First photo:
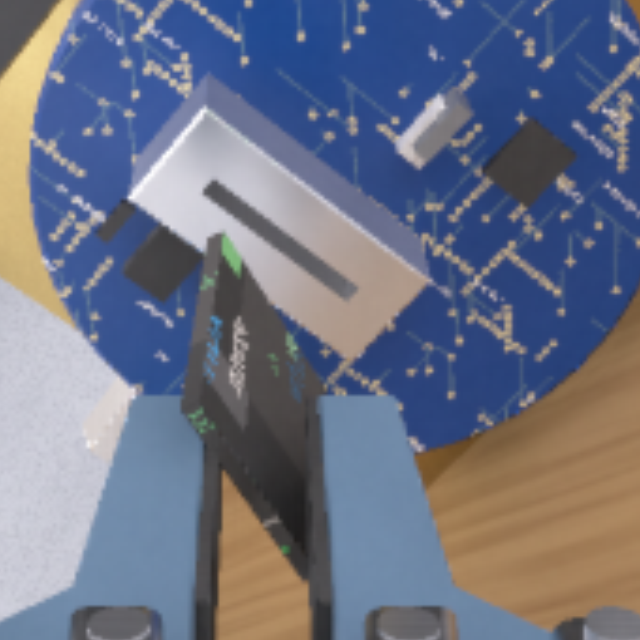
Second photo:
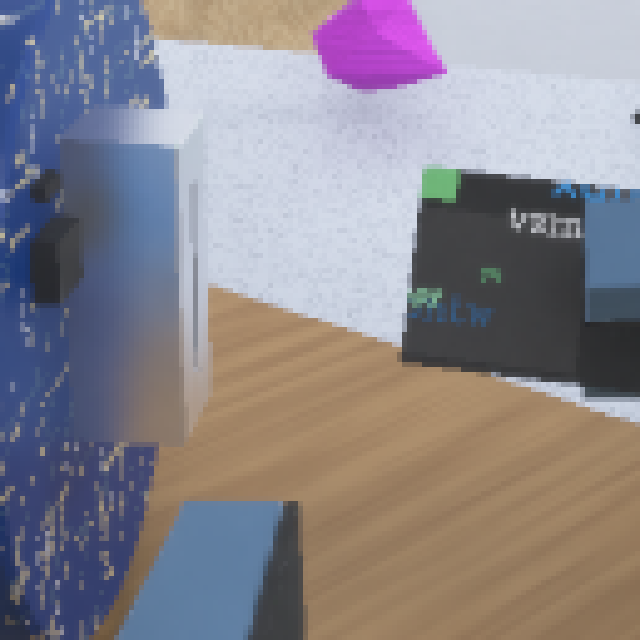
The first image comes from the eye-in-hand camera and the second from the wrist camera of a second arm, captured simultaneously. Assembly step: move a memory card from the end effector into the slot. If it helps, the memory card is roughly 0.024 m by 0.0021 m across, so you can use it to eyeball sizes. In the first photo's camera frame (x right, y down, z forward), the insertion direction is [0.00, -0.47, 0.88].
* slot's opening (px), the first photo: (281, 241)
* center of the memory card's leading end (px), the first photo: (268, 315)
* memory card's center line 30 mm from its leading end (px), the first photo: (254, 483)
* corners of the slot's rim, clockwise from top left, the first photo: (213, 178), (360, 288), (347, 302), (200, 192)
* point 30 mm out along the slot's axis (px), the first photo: (285, 352)
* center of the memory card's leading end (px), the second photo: (412, 264)
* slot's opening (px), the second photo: (195, 279)
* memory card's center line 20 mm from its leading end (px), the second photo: (575, 284)
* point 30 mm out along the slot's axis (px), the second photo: (440, 294)
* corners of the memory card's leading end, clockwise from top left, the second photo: (423, 165), (426, 167), (402, 363), (398, 363)
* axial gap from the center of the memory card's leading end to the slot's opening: 2.64 cm
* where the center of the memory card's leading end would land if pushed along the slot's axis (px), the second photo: (196, 251)
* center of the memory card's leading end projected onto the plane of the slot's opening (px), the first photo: (267, 221)
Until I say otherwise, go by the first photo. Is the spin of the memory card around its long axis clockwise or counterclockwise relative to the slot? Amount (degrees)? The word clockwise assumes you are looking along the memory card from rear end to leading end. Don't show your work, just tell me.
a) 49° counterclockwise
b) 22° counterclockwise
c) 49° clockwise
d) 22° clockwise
d
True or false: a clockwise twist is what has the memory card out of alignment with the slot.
True
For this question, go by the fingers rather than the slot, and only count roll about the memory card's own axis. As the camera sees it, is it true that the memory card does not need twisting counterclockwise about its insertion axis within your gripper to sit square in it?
Yes
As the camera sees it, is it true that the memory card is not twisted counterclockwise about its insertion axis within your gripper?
No
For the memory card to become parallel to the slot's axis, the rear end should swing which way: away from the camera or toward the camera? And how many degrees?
toward, 6°
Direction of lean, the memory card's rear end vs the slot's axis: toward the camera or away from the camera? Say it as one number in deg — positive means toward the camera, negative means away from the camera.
-6
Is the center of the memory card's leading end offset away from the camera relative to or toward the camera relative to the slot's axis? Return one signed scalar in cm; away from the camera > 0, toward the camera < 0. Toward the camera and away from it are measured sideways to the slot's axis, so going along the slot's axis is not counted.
-0.29
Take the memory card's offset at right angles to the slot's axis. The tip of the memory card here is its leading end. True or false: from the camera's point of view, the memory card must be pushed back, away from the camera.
True
